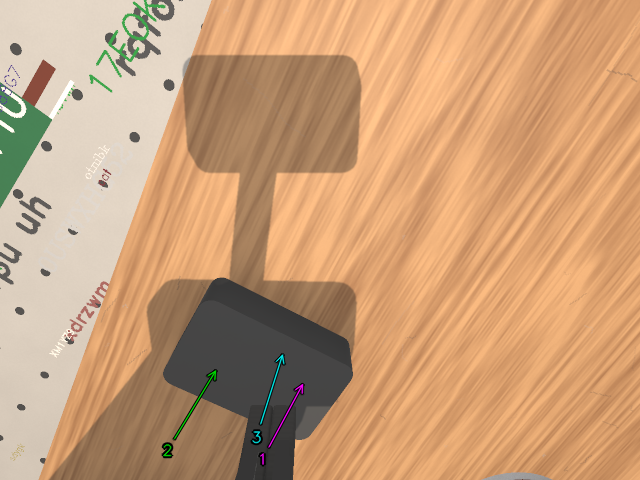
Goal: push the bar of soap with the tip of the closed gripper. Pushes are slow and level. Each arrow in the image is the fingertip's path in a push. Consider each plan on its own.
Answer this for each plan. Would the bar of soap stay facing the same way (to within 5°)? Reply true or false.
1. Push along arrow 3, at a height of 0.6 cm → false
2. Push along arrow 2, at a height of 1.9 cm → false
